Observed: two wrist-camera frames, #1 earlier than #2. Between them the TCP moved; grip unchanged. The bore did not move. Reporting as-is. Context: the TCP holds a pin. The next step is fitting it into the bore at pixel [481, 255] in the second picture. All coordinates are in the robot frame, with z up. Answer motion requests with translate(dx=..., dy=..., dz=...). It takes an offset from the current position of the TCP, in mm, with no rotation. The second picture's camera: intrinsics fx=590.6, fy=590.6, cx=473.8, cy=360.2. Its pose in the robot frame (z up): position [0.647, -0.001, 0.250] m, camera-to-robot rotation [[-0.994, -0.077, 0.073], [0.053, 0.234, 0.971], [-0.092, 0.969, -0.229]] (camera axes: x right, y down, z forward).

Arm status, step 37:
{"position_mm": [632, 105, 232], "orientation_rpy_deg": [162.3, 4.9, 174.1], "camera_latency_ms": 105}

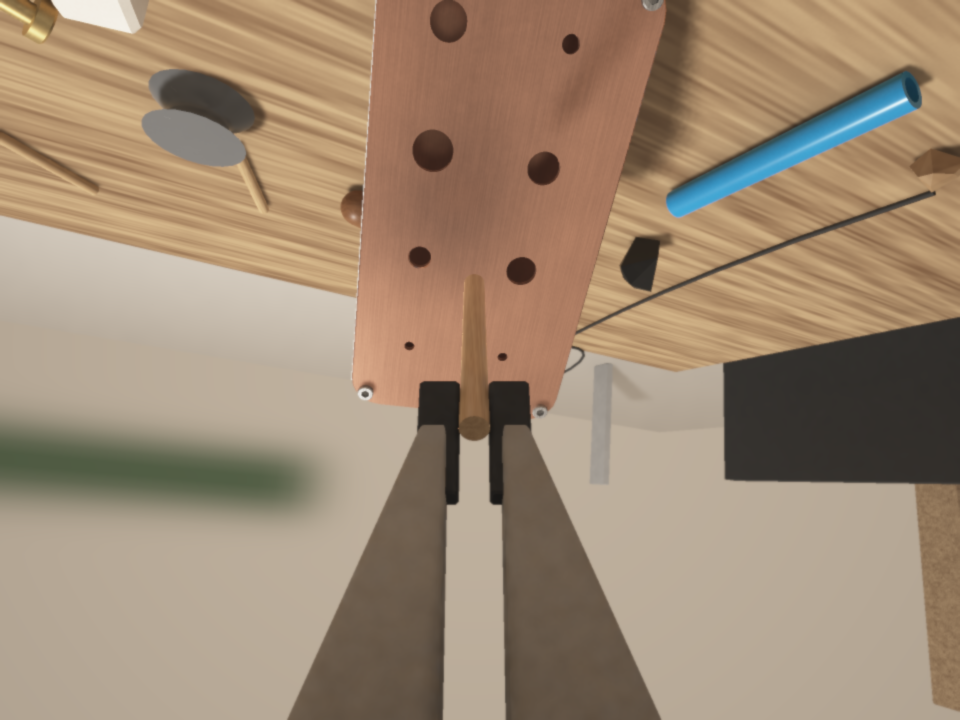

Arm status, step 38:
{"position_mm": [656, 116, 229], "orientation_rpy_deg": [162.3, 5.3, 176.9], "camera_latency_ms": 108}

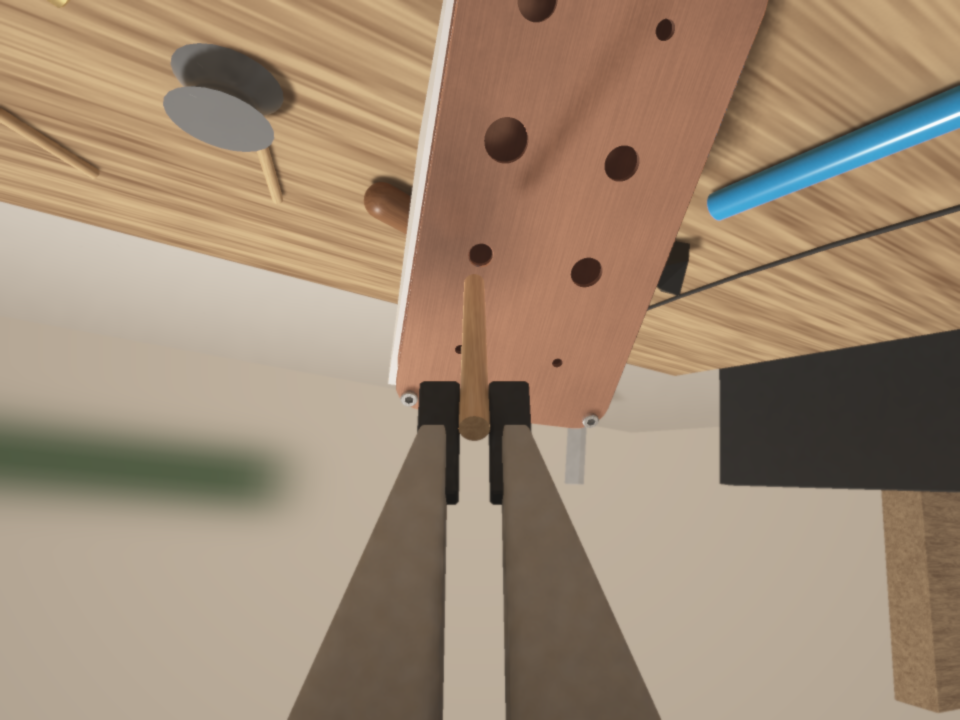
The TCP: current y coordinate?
116 mm

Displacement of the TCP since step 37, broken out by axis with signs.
[24, 11, -3]

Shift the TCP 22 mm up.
translate(dx=0, dy=0, dz=22)

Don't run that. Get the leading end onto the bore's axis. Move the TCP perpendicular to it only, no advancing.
translate(dx=-4, dy=0, dz=-1)
